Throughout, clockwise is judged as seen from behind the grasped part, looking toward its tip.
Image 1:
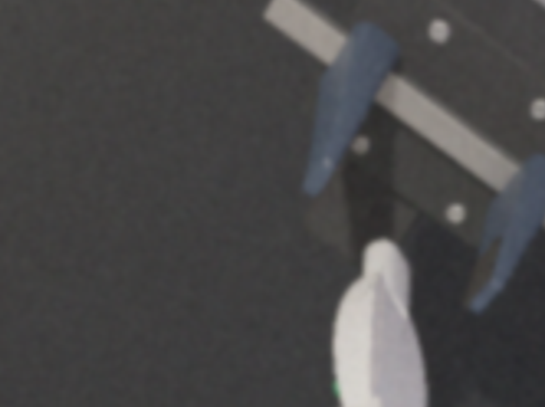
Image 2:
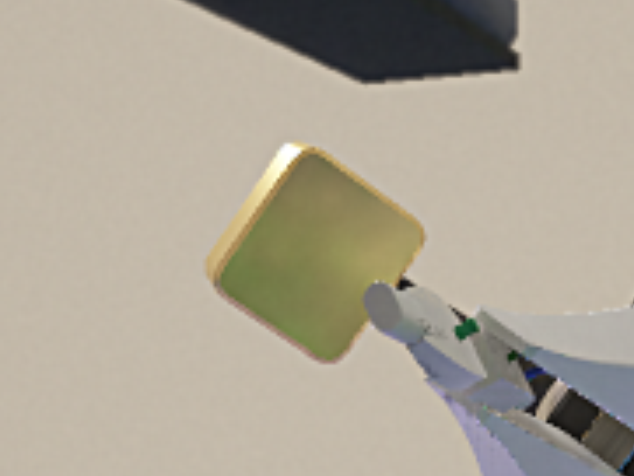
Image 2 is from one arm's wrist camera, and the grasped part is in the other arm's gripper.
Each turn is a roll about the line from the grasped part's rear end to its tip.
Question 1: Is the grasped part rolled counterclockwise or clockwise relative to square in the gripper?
counterclockwise
